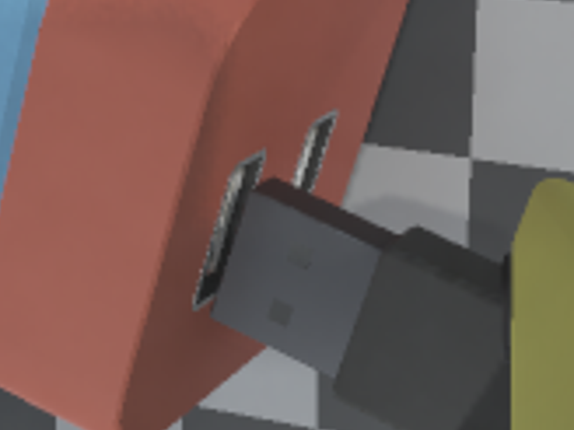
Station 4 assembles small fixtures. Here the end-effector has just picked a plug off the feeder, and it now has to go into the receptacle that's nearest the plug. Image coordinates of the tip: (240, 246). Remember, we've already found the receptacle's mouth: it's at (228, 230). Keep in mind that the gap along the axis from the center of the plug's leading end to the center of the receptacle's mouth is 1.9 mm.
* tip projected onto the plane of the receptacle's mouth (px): (219, 236)
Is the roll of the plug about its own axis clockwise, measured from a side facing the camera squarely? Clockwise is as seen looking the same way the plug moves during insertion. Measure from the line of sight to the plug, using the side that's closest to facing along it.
no
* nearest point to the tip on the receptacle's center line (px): (249, 240)
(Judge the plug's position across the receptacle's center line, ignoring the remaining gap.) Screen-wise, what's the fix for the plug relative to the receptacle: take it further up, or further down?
Take it further up on the screen.
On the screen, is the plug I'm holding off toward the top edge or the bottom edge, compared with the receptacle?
bottom
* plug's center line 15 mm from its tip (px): (404, 325)
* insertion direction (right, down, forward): [-0.89, -0.42, 0.16]
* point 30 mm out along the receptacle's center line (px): (558, 389)
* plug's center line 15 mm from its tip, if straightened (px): (404, 325)
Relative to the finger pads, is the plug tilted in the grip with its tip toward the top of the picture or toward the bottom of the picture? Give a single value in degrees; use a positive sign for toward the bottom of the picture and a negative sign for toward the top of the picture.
0
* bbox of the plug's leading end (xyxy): [207, 174, 273, 318]
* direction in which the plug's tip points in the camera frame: [-0.89, -0.42, 0.16]
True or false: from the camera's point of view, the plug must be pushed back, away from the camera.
True
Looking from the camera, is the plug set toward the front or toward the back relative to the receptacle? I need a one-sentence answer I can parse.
It is set toward the front.
